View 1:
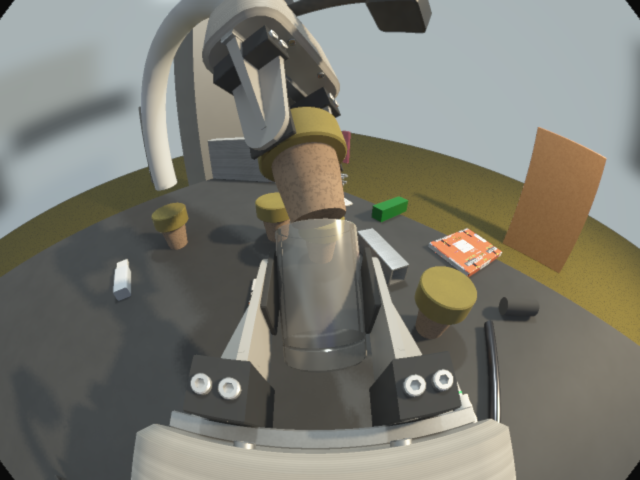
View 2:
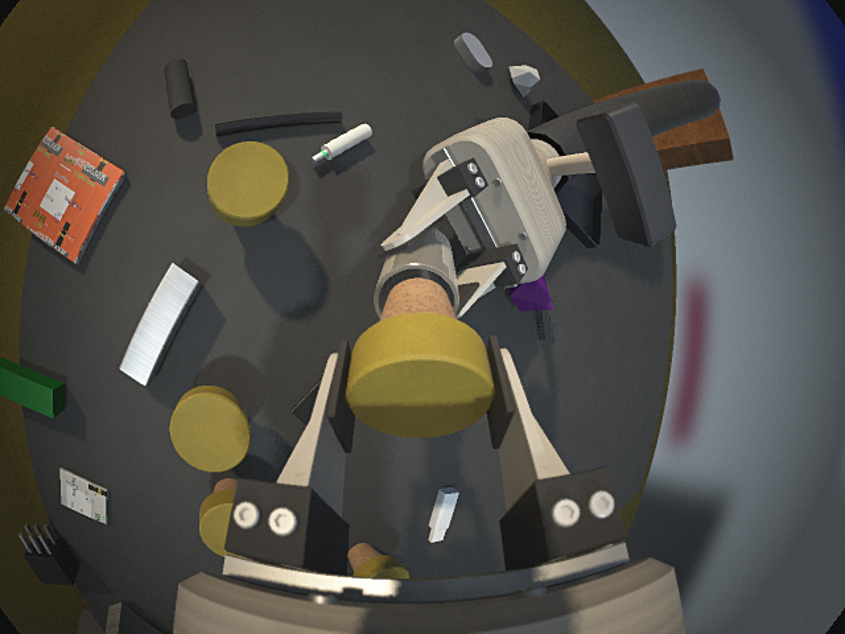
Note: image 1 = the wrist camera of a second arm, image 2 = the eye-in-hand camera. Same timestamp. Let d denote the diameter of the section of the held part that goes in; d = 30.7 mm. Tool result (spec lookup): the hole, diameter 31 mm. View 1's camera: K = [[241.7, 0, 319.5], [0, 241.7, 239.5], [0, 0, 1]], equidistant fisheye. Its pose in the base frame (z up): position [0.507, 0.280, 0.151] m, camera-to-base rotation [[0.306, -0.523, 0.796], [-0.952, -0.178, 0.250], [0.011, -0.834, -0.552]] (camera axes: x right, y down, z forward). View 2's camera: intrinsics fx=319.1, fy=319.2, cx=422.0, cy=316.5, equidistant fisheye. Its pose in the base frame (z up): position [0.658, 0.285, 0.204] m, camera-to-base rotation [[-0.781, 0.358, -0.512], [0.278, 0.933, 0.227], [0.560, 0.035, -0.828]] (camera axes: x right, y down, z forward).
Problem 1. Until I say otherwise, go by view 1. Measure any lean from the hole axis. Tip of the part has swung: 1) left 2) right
2
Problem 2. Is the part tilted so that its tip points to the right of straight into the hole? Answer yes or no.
yes
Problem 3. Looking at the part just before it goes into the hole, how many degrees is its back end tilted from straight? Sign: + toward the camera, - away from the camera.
-1.9°
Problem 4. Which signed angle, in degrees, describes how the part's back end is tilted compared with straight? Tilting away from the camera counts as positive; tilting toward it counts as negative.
+1.9°
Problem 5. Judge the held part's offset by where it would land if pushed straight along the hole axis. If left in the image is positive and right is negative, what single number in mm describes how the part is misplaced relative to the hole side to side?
-1.8 mm
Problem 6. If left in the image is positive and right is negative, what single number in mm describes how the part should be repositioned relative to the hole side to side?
+1.8 mm
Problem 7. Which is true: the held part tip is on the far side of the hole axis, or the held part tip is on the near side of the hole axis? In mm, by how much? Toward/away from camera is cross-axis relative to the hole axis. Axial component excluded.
1.9 mm to the near side
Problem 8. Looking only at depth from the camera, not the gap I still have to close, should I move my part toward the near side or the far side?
Toward the far side.
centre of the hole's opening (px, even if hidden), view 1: (315, 230)
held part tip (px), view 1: (319, 219)
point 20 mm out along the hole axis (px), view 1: (312, 187)
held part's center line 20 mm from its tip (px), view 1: (308, 179)
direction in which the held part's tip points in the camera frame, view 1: [0.24, 0.94, -0.23]
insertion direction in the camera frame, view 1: [0.07, 0.98, -0.20]
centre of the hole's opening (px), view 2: (416, 303)
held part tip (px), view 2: (417, 303)
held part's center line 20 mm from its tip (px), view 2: (418, 340)
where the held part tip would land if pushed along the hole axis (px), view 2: (418, 298)
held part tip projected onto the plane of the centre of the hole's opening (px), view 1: (320, 228)
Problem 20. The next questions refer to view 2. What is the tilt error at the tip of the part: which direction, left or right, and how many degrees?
Left, 3.9°
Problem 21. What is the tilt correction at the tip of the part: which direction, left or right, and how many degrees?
Right, 3.9°
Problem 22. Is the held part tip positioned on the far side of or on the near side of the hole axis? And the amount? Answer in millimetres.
2.6 mm to the near side
